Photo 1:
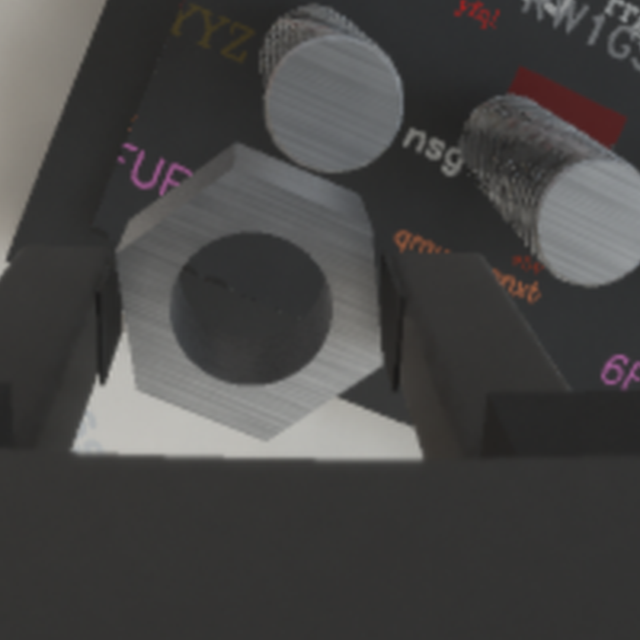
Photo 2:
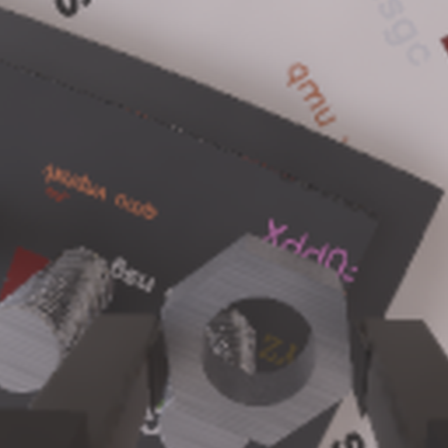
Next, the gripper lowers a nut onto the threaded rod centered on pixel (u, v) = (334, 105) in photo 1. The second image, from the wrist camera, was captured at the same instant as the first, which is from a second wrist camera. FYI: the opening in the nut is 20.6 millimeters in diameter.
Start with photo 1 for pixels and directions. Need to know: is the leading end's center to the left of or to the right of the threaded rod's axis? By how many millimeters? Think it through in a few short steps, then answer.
Leading end at (251, 270), threaded rod at (334, 105)
Gap along the axis ≈ 1.4 mm
Pushed straight on, it lands at (251, 267)
Its miss has a component of 79.4 px left
Scale that way ≈ 7.18 px/mm
Offset = 79.4 / 7.18 = 11.1 mm
=> 11.1 mm left
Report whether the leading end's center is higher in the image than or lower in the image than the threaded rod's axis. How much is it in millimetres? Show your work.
Leading end at (251, 270), threaded rod at (334, 105)
Gap along the axis ≈ 1.4 mm
Pushed straight on, it lands at (251, 267)
Its miss has a component of 163.8 px toward the bottom of the picture
Scale that way ≈ 7.01 px/mm
Offset = 163.8 / 7.01 = 23.4 mm
=> 23.4 mm lower
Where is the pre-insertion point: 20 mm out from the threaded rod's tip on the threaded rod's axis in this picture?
(346, 130)
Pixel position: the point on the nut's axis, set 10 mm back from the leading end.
(251, 293)
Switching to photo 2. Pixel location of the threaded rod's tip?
(203, 428)
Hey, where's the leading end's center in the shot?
(258, 324)
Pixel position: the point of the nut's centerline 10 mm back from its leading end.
(258, 340)
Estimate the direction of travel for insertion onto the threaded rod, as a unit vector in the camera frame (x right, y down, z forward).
[0.06, -0.26, 0.96]
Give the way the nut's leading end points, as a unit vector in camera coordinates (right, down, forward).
[0.06, -0.26, 0.96]
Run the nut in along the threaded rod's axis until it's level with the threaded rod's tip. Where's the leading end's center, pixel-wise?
(259, 322)
